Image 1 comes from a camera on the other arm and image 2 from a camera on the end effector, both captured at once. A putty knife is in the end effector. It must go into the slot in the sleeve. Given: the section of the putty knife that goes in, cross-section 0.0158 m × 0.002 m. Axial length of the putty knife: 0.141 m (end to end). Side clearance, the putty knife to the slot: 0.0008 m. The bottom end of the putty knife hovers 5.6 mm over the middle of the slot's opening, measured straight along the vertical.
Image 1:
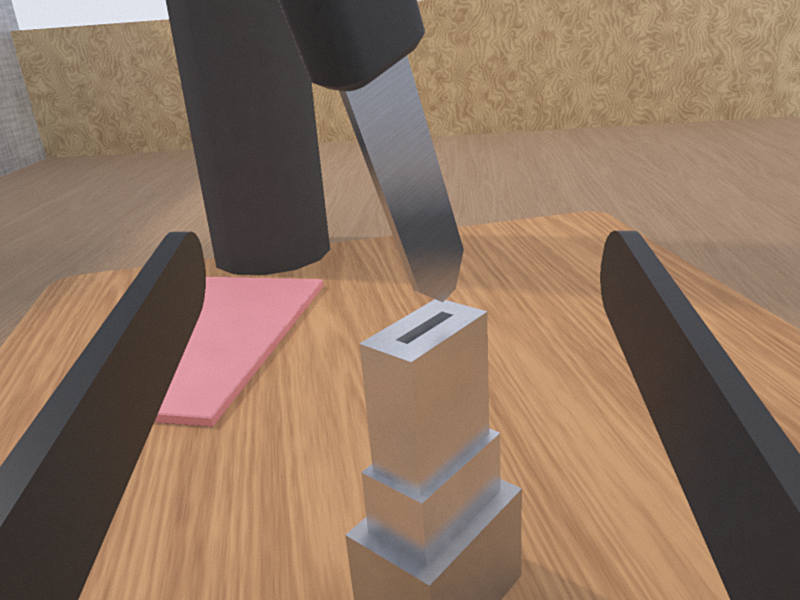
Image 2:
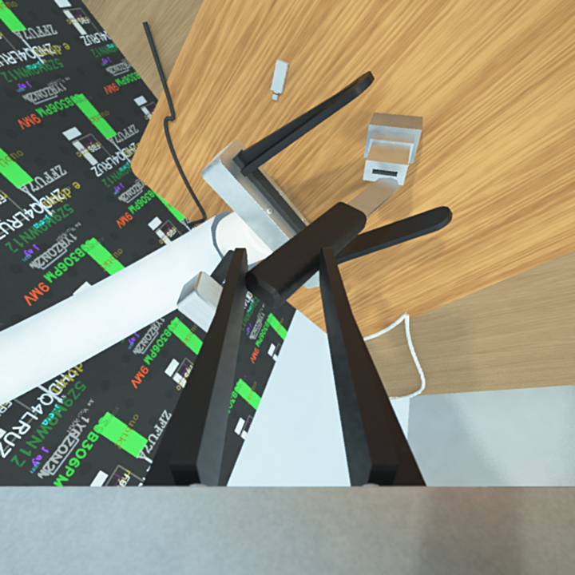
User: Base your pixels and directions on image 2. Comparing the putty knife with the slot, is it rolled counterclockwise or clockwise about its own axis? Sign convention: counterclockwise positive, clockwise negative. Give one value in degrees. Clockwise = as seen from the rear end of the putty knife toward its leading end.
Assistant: -6
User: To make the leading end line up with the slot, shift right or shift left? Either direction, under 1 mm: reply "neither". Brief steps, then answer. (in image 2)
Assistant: Leading end at (393, 179), slot at (384, 172)
Gap along the axis ≈ 5.6 mm
Pushed straight in, it lands at (394, 175)
Its miss has a component of 10.4 px right
Scale that way ≈ 1.45 px/mm
Offset = 10.4 / 1.45 = 7.2 mm
=> left
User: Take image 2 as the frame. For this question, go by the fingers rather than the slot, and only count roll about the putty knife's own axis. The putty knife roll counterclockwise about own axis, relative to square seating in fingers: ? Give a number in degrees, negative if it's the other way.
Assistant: -5
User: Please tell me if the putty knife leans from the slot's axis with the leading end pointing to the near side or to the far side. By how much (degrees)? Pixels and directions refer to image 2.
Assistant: near side, 1°
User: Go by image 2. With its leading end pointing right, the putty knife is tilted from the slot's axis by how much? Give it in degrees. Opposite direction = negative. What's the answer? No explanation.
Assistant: 21
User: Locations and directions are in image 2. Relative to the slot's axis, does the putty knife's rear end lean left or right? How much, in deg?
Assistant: left, 21°
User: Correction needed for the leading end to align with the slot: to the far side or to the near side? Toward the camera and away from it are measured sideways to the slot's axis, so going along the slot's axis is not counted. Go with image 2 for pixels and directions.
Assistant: near side
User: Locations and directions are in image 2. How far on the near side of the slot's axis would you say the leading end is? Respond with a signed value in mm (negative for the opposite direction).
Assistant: -1.4
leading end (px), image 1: (447, 295)
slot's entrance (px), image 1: (425, 327)
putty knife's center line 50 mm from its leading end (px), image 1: (383, 101)
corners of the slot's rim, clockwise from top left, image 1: (395, 340), (441, 311), (454, 314), (407, 344)
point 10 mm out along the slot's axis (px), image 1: (423, 287)
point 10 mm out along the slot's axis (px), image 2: (383, 178)
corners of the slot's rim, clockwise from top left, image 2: (372, 168), (397, 171), (396, 176), (371, 173)
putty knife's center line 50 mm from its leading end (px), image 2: (357, 209)
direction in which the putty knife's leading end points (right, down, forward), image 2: [0.63, -0.55, 0.55]
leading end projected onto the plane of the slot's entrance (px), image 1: (448, 316)
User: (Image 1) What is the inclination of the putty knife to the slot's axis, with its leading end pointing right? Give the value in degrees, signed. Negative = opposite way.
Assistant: 12
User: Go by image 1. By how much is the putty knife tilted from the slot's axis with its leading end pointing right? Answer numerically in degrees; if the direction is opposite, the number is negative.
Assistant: 12
